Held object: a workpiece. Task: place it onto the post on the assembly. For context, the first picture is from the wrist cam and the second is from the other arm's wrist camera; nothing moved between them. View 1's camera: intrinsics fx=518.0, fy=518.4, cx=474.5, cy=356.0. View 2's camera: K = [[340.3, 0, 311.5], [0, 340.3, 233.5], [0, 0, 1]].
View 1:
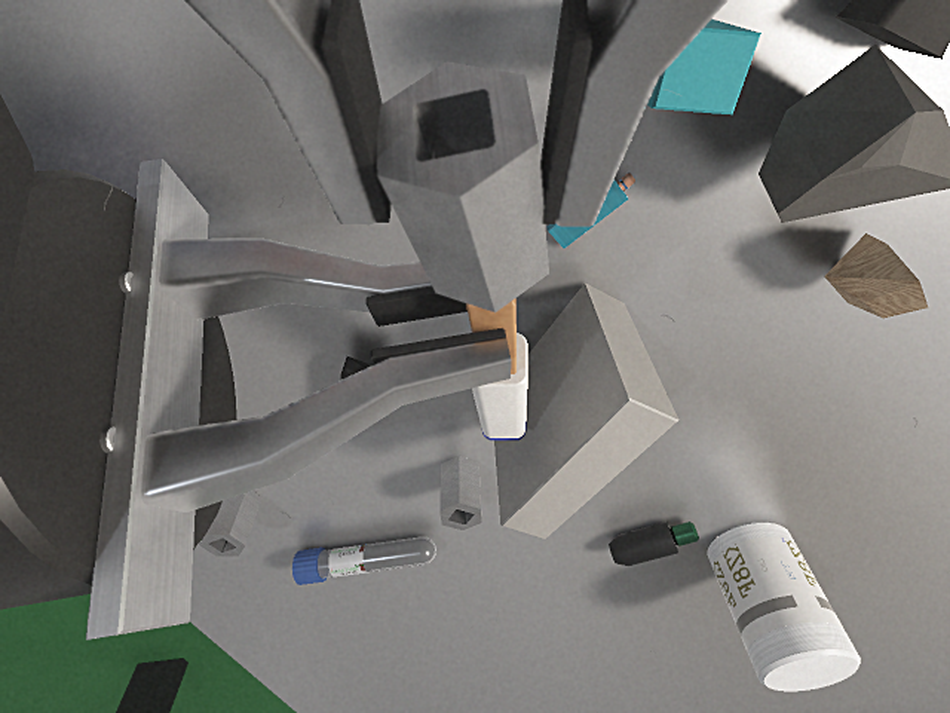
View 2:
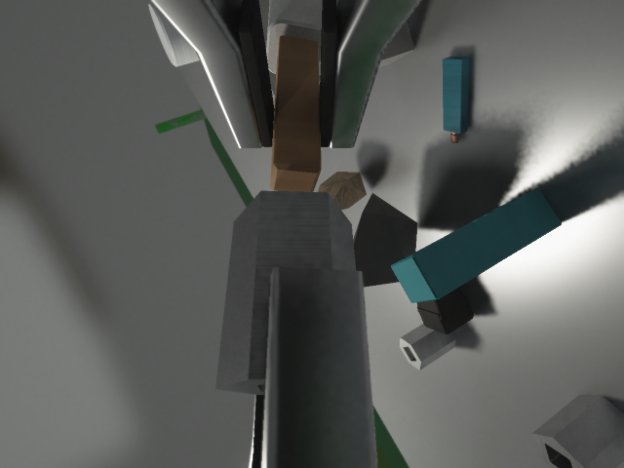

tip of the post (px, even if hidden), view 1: (490, 282)
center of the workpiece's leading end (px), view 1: (488, 256)
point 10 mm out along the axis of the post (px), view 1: (488, 252)
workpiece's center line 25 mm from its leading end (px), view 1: (460, 151)
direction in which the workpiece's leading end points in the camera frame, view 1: [0.17, 0.38, 0.91]
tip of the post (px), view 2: (294, 182)
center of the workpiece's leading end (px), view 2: (293, 221)
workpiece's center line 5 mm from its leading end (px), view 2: (293, 244)
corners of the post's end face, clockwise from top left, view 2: (276, 168), (317, 173), (310, 194), (273, 190)
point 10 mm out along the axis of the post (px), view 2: (293, 226)
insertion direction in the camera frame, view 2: [-0.01, -0.91, 0.42]
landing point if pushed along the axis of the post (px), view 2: (294, 182)
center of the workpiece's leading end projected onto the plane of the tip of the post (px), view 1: (491, 282)
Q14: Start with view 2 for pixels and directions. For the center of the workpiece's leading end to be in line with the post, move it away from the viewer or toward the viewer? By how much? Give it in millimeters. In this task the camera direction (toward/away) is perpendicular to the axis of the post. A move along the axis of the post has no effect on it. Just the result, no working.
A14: toward, 0.1 mm
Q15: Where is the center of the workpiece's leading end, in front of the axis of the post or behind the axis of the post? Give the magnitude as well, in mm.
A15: behind, 0.1 mm
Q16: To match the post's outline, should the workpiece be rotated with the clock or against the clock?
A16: with
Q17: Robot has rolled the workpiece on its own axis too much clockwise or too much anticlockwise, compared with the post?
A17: anticlockwise
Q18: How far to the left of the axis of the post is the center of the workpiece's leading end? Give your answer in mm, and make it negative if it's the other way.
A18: 0.1
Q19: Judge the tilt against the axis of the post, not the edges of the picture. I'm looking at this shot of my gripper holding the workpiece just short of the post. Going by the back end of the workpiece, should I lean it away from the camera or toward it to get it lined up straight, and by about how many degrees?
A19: Away from the camera, 5.6°
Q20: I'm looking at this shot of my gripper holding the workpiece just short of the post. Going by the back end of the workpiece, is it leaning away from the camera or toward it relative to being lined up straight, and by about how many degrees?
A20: Toward the camera, 5.6°
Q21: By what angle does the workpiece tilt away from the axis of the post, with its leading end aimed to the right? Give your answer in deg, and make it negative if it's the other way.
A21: -0.6
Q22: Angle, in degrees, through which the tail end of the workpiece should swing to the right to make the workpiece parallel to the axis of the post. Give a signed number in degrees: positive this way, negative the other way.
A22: -0.6
